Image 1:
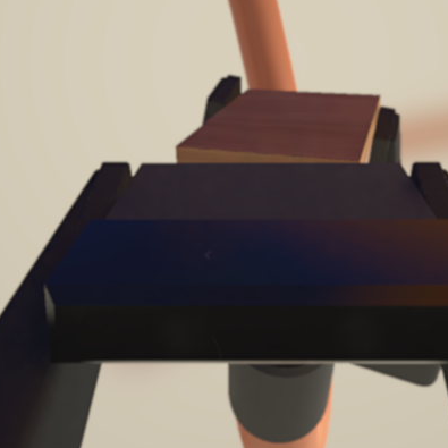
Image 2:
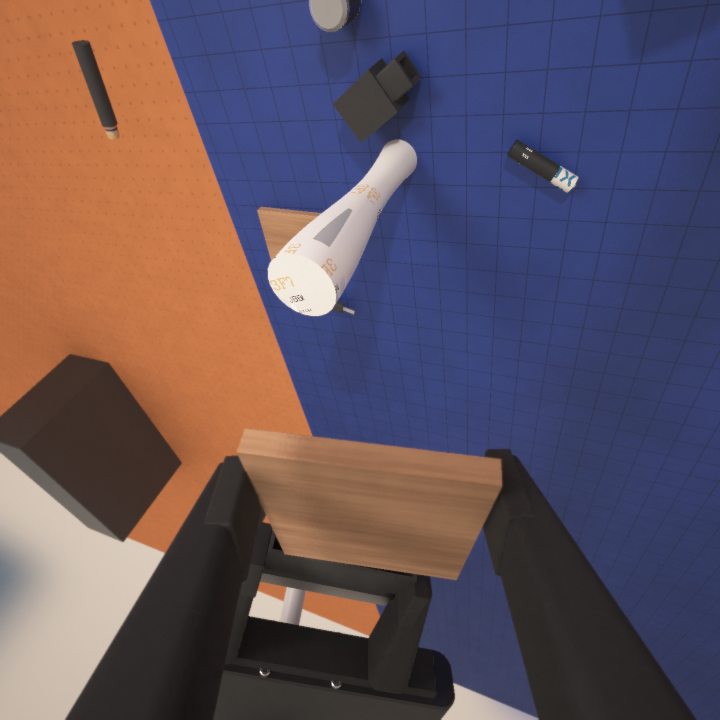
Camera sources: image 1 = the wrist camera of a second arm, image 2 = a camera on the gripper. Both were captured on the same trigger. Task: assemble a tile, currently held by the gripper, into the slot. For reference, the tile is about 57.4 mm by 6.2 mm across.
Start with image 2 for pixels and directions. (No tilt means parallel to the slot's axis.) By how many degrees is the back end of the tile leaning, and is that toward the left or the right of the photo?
15°, toward the left.
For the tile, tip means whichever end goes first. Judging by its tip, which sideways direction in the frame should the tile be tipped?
Left
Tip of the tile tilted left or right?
Right
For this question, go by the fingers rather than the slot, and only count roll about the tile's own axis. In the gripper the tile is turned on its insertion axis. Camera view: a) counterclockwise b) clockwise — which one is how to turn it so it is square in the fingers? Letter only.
a
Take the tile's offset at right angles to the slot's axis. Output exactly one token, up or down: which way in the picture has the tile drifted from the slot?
down
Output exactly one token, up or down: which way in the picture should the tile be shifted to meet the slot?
up
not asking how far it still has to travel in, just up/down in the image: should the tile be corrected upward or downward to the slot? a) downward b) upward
b
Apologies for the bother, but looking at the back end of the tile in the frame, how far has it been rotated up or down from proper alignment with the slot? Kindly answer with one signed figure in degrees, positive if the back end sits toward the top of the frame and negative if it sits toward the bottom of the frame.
+4°
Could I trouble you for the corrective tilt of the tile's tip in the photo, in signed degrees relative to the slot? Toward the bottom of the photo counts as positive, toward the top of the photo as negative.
-4°
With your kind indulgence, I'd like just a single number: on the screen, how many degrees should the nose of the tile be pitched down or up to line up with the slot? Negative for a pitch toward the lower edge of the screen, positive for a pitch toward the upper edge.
+4°
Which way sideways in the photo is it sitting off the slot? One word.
right
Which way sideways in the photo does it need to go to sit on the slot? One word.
left
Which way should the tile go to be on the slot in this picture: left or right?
left
